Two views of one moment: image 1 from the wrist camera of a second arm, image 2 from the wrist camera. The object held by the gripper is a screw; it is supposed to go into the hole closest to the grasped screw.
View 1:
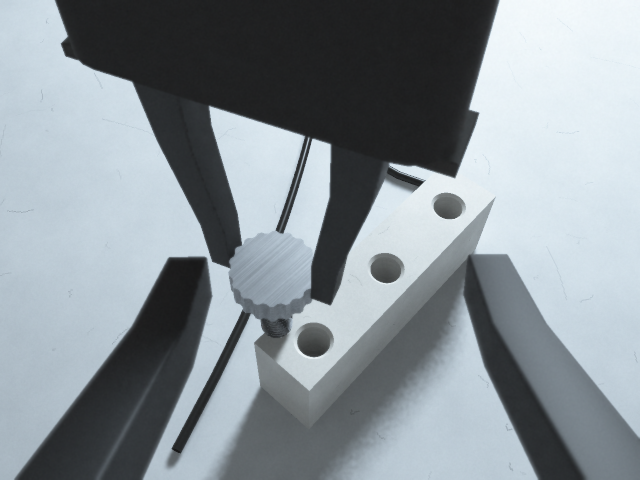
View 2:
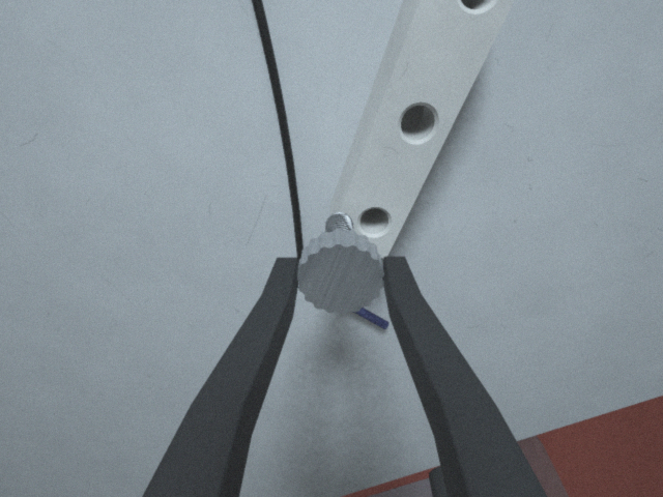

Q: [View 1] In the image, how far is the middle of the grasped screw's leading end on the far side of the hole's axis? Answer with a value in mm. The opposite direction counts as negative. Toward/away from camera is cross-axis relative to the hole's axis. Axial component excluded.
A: 8.7
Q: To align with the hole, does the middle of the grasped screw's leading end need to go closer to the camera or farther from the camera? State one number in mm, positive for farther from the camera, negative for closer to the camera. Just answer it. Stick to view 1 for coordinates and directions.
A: -8.7
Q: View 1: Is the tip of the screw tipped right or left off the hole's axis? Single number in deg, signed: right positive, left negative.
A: 0
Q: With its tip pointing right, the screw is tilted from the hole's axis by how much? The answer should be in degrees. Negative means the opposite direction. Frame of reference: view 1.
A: 0
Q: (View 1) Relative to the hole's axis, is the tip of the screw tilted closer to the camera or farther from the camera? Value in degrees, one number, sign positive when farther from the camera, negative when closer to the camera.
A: 1
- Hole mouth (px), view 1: [313, 340]
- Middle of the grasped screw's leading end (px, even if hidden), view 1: [276, 324]
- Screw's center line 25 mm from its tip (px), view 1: [275, 299]
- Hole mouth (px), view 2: [374, 222]
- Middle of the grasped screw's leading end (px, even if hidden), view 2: [339, 223]
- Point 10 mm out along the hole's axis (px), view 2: [376, 231]
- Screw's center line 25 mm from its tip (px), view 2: [339, 247]
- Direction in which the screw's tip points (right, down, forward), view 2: [0.01, -0.53, 0.85]
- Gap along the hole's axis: 1.4 mm
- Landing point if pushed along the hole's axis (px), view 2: [339, 222]
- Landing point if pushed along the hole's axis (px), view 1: [277, 325]
